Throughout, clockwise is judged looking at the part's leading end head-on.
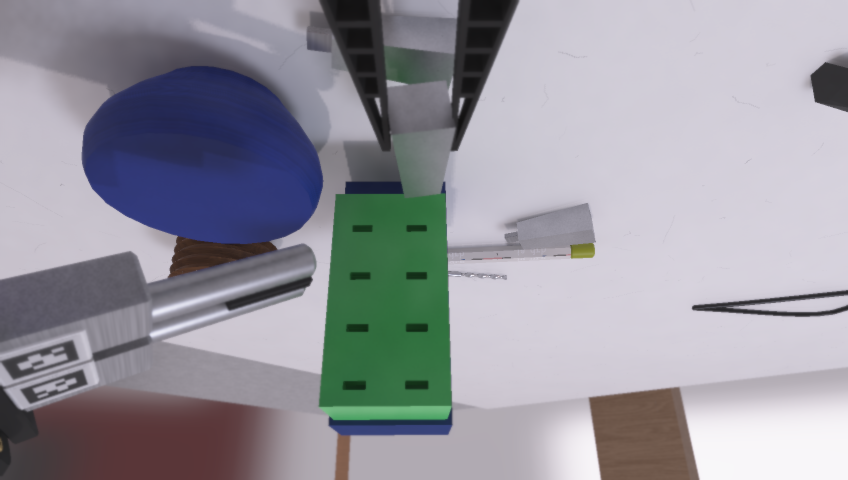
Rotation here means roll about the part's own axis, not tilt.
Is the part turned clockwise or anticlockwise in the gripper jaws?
Clockwise
